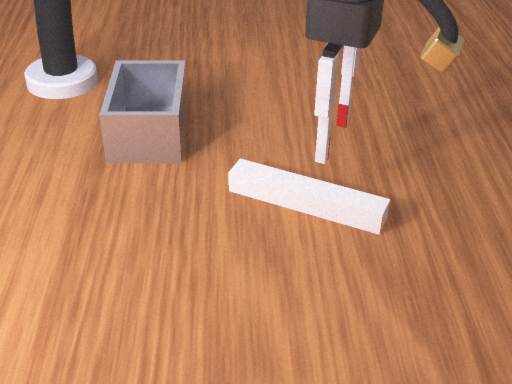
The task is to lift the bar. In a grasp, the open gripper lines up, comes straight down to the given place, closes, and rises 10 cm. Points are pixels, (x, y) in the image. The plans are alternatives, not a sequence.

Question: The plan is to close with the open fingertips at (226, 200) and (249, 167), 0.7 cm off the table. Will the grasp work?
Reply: Yes.

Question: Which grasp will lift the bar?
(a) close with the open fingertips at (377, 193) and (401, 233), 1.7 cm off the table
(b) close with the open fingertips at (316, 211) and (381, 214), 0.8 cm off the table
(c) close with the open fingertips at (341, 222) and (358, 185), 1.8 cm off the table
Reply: (c)

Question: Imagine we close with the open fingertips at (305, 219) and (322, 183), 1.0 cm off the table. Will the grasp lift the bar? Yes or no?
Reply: Yes

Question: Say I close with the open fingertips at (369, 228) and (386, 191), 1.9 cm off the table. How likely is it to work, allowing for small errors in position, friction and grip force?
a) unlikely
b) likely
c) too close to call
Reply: b

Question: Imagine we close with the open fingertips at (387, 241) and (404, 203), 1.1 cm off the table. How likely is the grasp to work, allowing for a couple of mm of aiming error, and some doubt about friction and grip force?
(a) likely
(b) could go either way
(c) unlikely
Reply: c

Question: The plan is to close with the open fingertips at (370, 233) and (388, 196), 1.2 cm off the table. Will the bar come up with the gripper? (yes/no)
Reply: yes
